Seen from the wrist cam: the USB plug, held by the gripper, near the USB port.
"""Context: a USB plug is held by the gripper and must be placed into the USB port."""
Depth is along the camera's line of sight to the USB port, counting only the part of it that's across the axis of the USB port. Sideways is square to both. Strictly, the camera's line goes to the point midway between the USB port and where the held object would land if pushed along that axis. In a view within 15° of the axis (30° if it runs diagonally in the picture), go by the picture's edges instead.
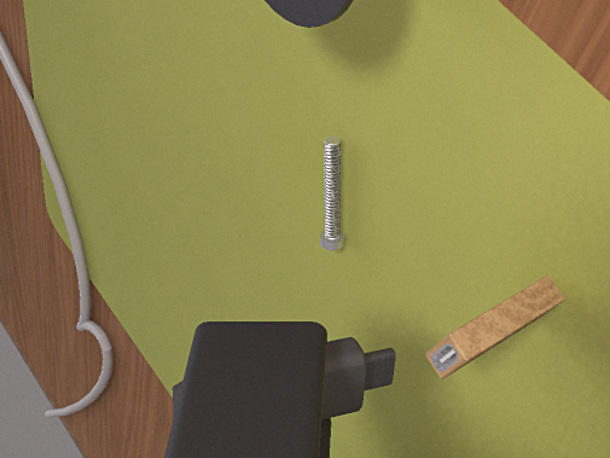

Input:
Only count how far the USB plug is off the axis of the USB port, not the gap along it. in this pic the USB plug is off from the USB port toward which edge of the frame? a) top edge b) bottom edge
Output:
a
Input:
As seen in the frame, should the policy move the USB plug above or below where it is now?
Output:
Below
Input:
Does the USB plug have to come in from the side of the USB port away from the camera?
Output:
Yes
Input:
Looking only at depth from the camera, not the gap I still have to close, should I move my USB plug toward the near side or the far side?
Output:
Toward the near side.
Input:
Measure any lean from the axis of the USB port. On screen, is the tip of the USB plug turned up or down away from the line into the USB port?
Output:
down
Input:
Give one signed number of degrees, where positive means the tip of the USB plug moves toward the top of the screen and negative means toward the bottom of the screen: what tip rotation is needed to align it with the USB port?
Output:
17.0
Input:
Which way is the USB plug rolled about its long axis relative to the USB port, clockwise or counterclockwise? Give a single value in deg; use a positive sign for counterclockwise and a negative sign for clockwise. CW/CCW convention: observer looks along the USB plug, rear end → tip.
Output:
+33.7
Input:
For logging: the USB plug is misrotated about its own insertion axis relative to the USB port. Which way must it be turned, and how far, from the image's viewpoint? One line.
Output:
clockwise 33.7 degrees
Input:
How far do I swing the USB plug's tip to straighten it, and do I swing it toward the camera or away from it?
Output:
4.8°, away from the camera
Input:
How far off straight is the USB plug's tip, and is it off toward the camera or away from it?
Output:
4.8°, toward the camera
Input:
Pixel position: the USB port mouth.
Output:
[444, 357]
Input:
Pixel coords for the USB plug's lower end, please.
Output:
[392, 366]
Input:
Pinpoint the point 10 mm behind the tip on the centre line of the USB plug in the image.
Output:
[341, 377]
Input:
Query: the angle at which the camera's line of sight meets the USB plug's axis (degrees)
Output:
68.0°
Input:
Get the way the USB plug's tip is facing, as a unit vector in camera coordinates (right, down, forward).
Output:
[0.91, -0.15, 0.38]
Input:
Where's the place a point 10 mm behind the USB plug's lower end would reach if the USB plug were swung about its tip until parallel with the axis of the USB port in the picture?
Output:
[349, 391]
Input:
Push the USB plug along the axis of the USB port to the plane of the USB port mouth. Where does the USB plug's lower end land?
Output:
[427, 344]
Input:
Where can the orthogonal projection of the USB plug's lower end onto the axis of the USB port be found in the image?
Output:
[409, 379]
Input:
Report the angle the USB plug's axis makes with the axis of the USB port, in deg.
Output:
17.6°
